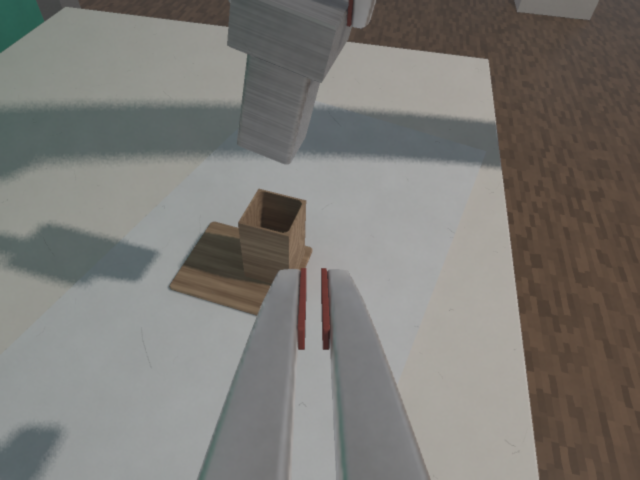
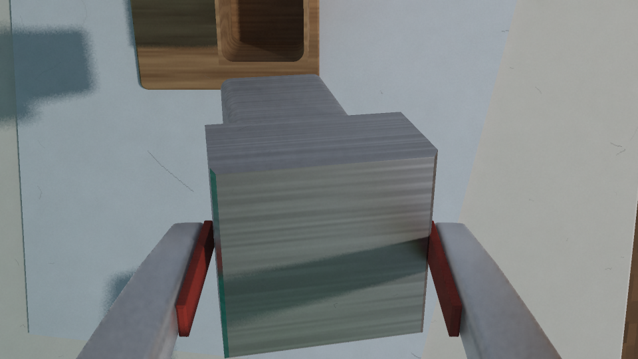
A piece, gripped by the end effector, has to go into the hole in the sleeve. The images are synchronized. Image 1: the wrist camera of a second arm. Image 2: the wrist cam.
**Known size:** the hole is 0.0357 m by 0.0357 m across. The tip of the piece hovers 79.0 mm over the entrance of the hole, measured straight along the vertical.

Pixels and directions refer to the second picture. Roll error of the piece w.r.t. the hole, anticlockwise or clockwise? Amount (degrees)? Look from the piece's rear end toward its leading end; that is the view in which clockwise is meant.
0 degrees
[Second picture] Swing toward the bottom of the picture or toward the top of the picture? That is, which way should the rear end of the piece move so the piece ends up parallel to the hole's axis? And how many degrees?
0 degrees
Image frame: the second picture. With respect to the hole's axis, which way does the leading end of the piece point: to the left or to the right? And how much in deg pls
left, 11 degrees
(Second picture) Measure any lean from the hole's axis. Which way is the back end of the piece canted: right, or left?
It's canted right.
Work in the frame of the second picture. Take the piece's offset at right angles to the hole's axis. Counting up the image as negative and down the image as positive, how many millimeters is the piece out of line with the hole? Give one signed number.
+18 mm
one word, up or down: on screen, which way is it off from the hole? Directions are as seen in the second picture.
down
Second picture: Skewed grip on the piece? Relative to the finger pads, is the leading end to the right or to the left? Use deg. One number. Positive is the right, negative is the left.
-11
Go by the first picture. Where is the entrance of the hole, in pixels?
(272, 211)
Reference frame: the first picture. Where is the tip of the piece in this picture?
(272, 138)
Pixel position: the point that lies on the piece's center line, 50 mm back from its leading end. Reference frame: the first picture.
(287, 60)
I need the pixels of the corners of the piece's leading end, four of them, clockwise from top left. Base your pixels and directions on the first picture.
(257, 113), (307, 133), (288, 166), (234, 144)
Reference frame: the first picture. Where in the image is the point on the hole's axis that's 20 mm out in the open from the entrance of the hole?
(271, 191)
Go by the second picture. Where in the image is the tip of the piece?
(273, 124)
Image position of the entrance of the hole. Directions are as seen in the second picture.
(261, 20)
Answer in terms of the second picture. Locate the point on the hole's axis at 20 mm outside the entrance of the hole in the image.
(257, 30)
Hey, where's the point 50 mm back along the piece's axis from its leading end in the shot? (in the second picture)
(299, 190)
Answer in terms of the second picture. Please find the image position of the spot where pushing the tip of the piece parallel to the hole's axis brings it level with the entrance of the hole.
(285, 62)
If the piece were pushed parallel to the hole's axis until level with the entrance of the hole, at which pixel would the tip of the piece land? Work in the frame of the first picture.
(276, 231)
